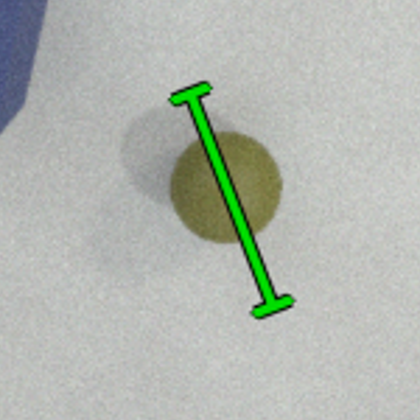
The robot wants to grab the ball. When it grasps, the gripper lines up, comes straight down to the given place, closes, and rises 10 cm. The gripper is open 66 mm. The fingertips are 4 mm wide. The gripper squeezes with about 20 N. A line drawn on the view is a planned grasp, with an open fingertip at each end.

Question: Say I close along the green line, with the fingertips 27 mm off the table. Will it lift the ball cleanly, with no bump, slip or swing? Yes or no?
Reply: No
